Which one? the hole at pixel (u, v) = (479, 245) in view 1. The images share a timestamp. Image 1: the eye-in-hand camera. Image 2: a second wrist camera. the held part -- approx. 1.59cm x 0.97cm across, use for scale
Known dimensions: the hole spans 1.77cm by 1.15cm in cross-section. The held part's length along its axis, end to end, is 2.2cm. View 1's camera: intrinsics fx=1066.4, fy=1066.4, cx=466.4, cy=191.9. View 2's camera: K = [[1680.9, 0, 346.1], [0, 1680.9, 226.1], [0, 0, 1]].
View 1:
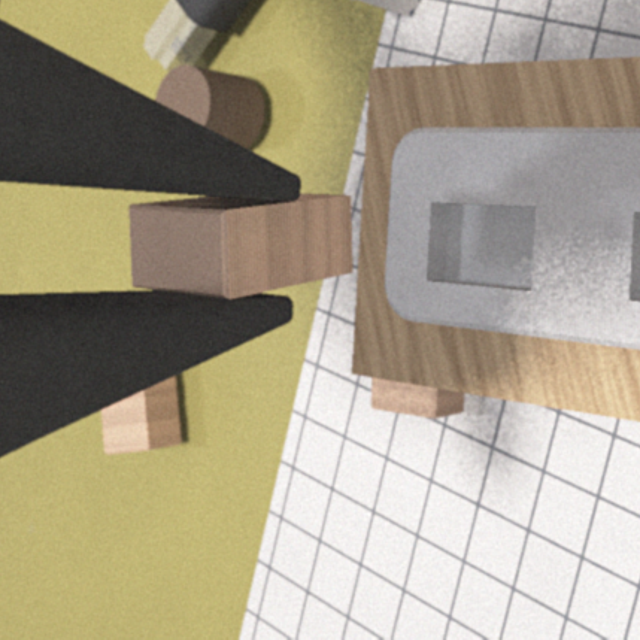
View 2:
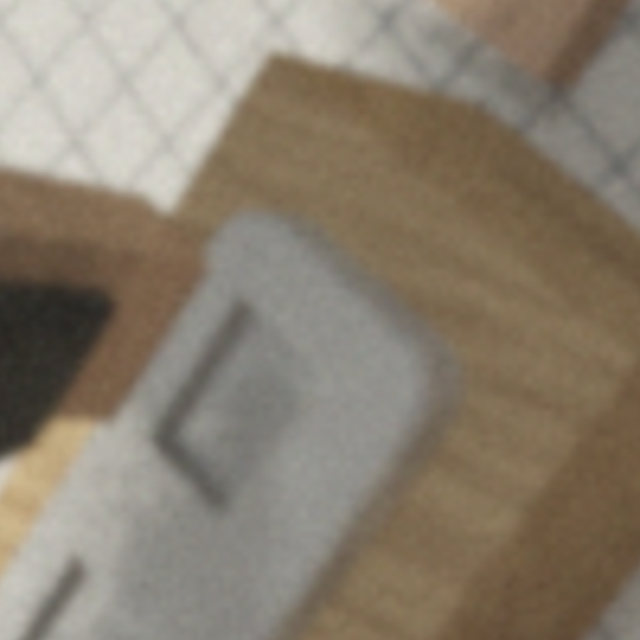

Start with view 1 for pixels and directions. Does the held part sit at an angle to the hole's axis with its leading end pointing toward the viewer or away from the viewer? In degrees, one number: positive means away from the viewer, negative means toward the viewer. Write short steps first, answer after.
Leading end at (306, 230)
20 mm back along its center line: (187, 248)
If it were straight, that would be at (186, 225)
The difference has a component of 0.2 px toward the viewer
At about 6.06 px/mm, that's 0.2 / 6.06 = 0.0 mm
Its back end leans asin(0.0 / 20) = 0° that way
Answer: 0
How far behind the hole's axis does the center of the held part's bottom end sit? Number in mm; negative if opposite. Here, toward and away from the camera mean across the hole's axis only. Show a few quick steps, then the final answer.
View 1: leading end at (306, 230), hole at (479, 245)
View 2: leading end at (135, 309), hole at (228, 406)
Let g be the gap along the axis, d the offset away from view 1's camera, and s the offset downward in view 1
s ≈ -1.2 mm
In view 1 it looks 22.3 mm out along the axis: 0.54 g + 0.84 d + 0.01 s = 22.3
In view 2 it looks 7.2 mm out along the axis: 0.6 g - 0.51 d + 0.62 s = 7.2
Solving: g = 23.2 mm, d = 11.7 mm
Answer: 11.7
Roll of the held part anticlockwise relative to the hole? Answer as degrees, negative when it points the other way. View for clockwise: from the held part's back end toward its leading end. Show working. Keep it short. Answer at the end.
Across its leading end, its midline runs from (305, 196) to (307, 264)
Matched to the hole, that would run from (305, 196) to (307, 264)
So it's rolled about 0°
Answer: 0
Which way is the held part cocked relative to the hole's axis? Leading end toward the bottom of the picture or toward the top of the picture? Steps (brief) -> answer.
Leading end at (306, 230)
20 mm back along its center line: (187, 248)
If it were straight, that would be at (186, 225)
The difference has a component of 22.9 px toward the bottom of the picture
At about 8.83 px/mm, that's 22.9 / 8.83 = 2.6 mm
Its back end leans asin(2.6 / 20) = 7° that way, so its leading end points toward the top of the picture
Answer: Up
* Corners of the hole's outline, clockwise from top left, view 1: (430, 202), (536, 206), (531, 291), (426, 280)
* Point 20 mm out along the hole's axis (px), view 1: (392, 242)
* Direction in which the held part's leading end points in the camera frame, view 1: [0.55, -0.07, 0.83]
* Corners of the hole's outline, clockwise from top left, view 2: (238, 295), (317, 371), (219, 518), (145, 439)
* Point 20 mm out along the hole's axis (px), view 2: (86, 413)
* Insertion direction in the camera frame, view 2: [0.54, 0.06, 0.84]
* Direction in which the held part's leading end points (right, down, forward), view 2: [0.62, 0.14, 0.77]
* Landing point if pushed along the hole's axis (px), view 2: (298, 315)
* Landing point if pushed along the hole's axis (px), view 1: (413, 234)
